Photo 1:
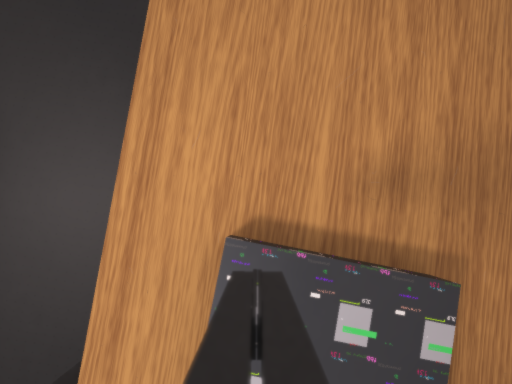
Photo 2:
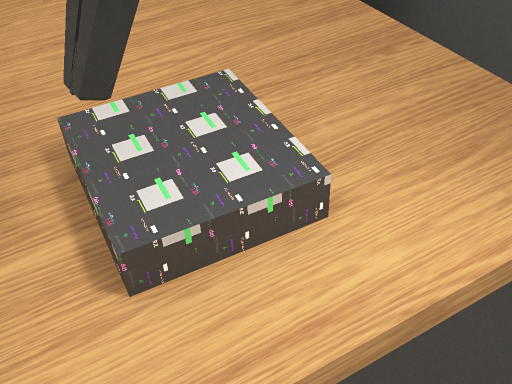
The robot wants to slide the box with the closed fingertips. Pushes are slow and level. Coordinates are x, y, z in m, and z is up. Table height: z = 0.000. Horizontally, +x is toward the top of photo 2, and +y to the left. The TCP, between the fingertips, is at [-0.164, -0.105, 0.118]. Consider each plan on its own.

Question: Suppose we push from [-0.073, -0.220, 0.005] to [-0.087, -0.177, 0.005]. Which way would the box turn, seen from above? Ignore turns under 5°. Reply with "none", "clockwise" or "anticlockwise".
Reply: none

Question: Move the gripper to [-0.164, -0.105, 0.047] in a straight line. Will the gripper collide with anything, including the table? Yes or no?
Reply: No

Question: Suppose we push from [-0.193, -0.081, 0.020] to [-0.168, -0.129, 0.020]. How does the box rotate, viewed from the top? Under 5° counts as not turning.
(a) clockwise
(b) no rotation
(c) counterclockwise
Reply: c

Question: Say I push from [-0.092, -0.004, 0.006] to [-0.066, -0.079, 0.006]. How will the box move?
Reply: It slides, and turns clockwise by about 20° (seen from above).

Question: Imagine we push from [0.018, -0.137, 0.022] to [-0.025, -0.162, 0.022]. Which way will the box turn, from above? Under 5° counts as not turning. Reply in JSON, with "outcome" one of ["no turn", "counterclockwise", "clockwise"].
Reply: {"outcome": "clockwise"}

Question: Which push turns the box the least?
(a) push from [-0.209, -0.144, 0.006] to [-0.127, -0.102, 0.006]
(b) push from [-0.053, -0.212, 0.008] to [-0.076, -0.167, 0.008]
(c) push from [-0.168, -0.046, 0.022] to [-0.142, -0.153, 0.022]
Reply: (b)

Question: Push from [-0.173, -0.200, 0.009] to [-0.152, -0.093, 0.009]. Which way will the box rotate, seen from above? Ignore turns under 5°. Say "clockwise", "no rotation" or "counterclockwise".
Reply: clockwise

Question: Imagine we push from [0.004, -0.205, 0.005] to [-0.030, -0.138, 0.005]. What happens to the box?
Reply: It slides, and turns counterclockwise by about 15° (seen from above).

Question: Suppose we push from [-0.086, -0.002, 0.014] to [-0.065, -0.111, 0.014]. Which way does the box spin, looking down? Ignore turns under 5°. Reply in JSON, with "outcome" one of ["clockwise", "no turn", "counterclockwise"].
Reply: {"outcome": "clockwise"}

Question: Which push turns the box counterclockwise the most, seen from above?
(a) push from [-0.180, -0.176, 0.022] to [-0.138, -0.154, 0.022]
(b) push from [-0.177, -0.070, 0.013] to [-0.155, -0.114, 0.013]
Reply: (b)
